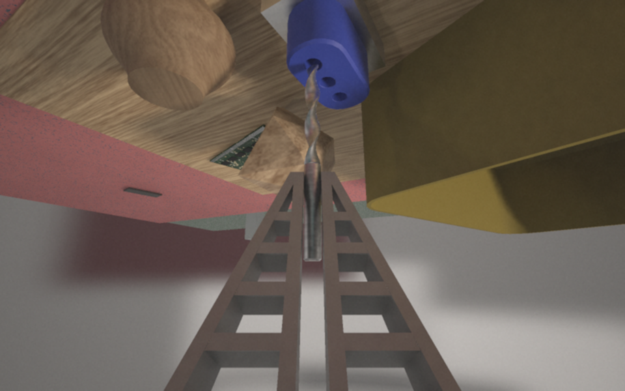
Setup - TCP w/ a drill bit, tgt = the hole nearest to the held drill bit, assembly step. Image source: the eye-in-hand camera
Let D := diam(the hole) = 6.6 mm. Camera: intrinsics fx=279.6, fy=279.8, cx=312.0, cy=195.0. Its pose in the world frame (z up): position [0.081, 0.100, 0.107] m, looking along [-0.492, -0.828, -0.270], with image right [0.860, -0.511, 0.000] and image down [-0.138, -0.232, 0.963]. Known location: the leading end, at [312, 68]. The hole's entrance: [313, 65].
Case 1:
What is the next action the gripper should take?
It's lined up and straight, so push it straight in.

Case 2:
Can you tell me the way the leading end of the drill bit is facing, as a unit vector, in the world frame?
[0.00, 0.00, -1.00]

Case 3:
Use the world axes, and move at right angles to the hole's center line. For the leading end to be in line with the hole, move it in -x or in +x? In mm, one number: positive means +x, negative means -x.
0.1

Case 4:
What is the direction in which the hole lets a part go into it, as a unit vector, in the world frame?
[0.00, 0.00, -1.00]

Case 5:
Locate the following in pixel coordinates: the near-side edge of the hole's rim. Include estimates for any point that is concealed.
[313, 58]

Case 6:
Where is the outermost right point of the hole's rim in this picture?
[321, 65]

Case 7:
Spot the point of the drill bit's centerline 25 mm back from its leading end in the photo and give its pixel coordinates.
[312, 128]

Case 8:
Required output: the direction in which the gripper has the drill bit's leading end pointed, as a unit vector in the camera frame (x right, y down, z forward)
[0.00, -0.96, 0.27]

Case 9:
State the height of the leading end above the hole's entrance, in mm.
1.4 mm

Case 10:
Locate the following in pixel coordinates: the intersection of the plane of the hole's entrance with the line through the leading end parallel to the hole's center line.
[312, 65]
